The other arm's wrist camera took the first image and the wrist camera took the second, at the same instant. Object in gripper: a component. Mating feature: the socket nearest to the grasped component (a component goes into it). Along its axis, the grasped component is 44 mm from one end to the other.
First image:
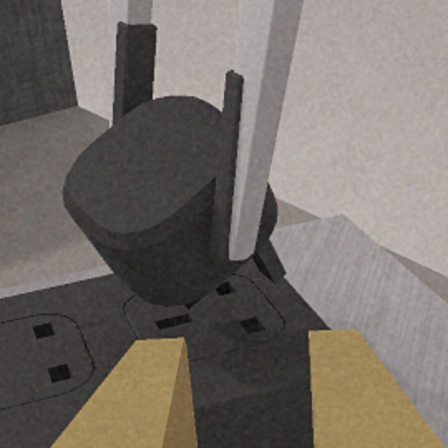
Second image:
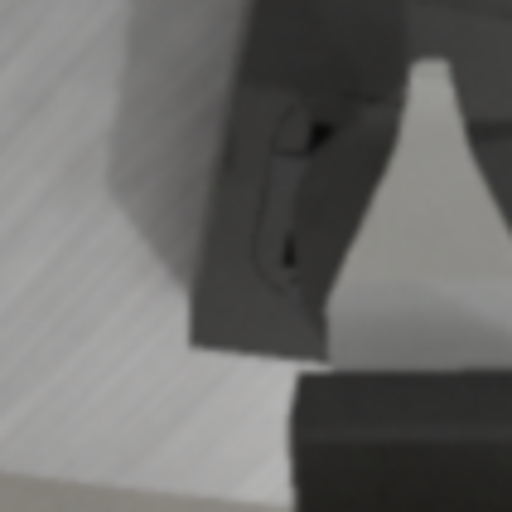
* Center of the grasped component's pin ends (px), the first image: (218, 276)
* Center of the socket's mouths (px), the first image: (202, 314)
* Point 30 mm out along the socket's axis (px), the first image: (189, 205)
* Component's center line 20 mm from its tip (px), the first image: (189, 228)
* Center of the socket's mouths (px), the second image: (358, 204)
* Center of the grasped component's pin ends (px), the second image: (335, 221)
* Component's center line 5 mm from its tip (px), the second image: (350, 224)
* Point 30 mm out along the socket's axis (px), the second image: (382, 276)
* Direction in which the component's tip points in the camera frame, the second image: [-0.58, -0.12, 0.81]
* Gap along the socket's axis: 9.6 mm
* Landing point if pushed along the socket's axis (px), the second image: (329, 200)
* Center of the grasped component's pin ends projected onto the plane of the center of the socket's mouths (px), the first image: (222, 309)
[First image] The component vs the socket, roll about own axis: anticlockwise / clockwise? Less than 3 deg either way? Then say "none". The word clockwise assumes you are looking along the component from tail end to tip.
Anticlockwise
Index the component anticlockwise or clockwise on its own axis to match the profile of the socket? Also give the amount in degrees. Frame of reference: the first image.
14.4 deg clockwise
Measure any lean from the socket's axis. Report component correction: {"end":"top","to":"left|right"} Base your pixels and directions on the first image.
{"end":"top","to":"right"}
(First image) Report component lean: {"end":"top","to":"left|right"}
{"end":"top","to":"left"}
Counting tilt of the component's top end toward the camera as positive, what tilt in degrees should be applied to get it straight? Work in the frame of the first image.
-24.8°
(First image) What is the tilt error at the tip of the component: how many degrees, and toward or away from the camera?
24.8° away from the camera
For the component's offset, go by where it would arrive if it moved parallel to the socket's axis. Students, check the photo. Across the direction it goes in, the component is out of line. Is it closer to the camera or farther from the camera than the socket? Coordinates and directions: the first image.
Farther
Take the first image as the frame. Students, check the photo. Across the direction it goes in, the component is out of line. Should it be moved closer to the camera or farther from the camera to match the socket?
Closer
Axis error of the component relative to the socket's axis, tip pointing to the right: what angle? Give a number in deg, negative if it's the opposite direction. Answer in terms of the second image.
-28.9
